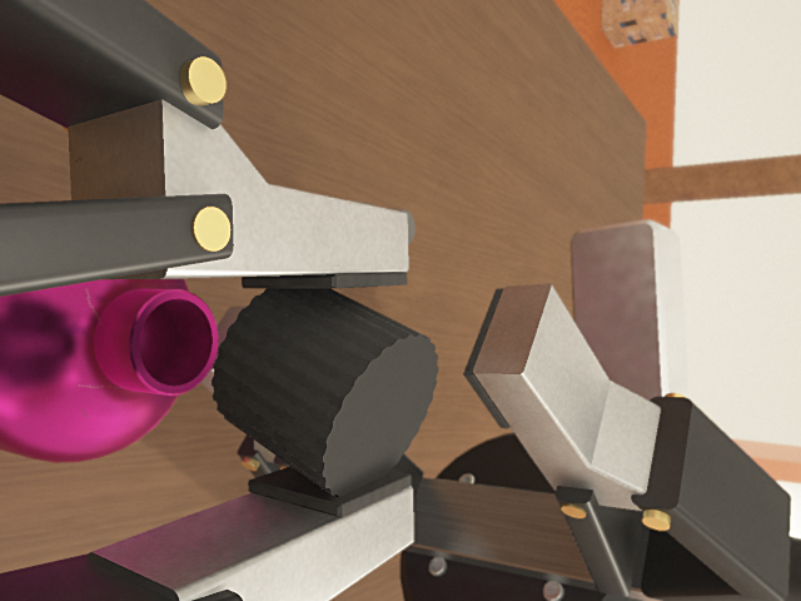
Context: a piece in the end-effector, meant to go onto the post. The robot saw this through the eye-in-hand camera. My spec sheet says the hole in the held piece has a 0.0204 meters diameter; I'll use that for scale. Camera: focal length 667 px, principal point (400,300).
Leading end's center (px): (277,352)
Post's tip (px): (177,342)
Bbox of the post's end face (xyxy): [130, 289, 219, 395]
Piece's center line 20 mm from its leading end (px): (374,410)
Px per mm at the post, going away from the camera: 4.6
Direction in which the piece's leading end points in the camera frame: [-0.78, -0.38, 0.49]
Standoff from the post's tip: 27.3 mm
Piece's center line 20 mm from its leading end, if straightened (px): (380,360)
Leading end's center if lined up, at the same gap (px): (286,350)
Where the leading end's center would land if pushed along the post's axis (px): (168,344)

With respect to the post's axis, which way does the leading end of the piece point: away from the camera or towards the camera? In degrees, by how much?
Towards, 5°

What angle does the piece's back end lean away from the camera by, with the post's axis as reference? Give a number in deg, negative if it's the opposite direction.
5

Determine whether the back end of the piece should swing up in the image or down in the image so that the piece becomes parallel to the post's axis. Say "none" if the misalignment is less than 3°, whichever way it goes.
Up

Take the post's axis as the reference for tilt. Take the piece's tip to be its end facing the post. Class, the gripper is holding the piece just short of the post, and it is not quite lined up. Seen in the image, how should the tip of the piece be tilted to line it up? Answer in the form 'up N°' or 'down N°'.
down 21°

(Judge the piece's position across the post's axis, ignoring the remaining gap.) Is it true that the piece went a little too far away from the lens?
No

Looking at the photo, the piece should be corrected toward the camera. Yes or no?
No
